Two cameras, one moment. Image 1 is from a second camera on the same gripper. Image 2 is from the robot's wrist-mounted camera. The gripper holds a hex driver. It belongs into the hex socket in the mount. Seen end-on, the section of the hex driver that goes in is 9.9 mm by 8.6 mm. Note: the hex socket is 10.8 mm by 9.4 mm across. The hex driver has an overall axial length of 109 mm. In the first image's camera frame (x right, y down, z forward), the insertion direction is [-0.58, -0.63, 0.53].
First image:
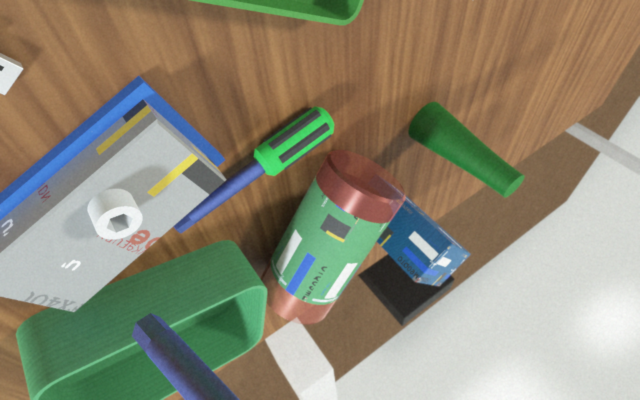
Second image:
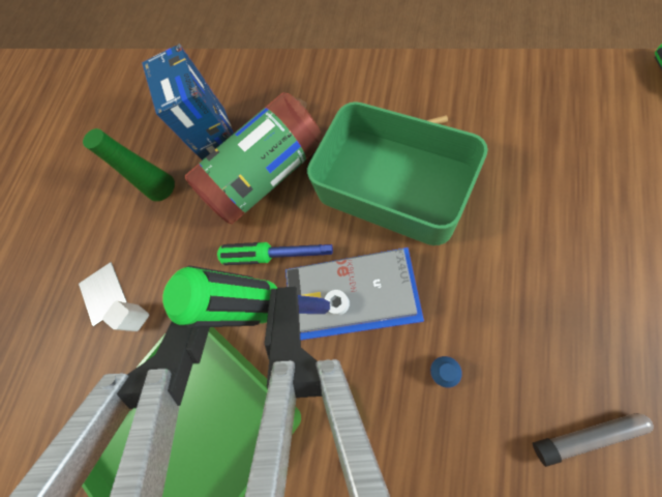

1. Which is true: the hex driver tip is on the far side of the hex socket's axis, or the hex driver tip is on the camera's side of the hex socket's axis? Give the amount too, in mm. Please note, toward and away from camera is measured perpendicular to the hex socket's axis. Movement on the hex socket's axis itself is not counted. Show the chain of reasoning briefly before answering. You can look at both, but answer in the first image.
The first image: tip at [145, 325], hex socket at [119, 223]
The second image: tip at [324, 306], hex socket at [335, 301]
Let g be the gap along the axis, d the offset away from the first image's camera, and s the offset to the right in the first image
s ≈ -6.3 mm
In the first image it looks 33.4 mm out along the axis: 0.72 g + 0.69 d + 0.02 s = 33.4
In the second image it looks 6.9 mm across the axis (down is positive): -0.93 d + 0.37 s = 6.9
Solving: g = 56.1 mm, d = -9.9 mm
Answer: Camera's side, 9.9 mm

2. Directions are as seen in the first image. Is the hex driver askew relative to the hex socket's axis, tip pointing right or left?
Left

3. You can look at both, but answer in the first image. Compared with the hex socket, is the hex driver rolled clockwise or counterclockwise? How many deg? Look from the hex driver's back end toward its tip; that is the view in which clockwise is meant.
Clockwise, 4°

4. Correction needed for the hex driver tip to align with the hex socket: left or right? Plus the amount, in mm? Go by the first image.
Right, 6.3 mm

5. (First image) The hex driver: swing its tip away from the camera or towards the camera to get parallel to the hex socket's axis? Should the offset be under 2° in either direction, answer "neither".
Towards

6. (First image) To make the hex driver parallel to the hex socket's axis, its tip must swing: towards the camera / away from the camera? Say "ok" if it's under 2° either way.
Towards
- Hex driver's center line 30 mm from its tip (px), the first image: [199, 385]
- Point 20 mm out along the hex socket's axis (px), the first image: [135, 256]
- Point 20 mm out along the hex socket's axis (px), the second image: [331, 297]
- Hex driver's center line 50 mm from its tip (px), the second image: [278, 302]
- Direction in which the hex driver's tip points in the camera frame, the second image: [0.43, 0.19, 0.88]
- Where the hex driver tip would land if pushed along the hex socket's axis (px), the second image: [338, 316]
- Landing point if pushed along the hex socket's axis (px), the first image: [96, 213]
